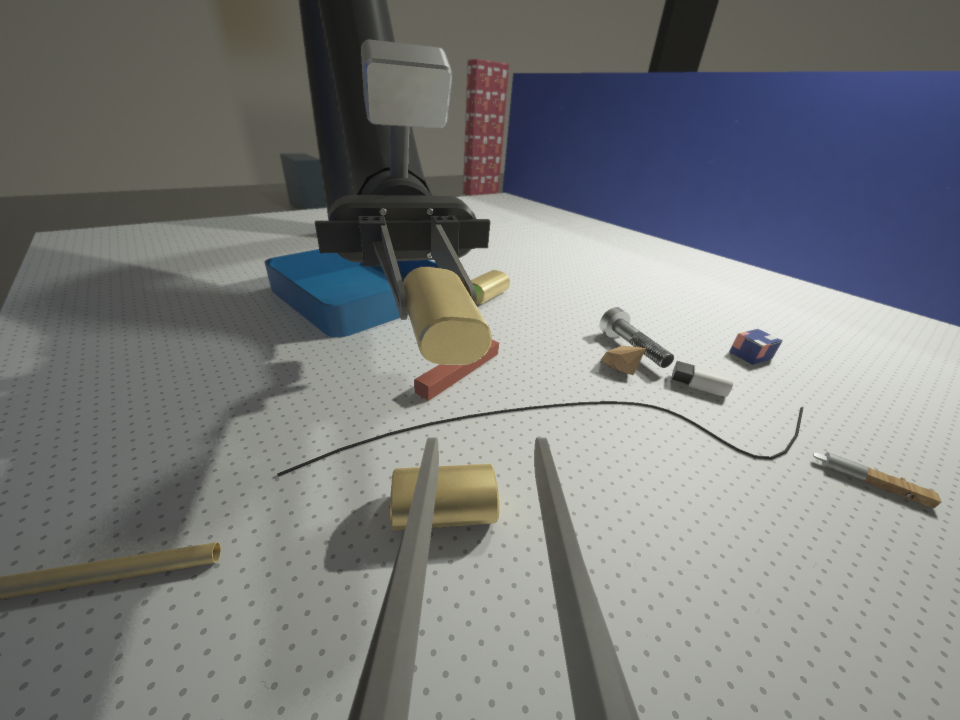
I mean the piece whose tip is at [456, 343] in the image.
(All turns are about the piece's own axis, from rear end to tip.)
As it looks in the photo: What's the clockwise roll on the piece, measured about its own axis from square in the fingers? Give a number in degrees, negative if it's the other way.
10
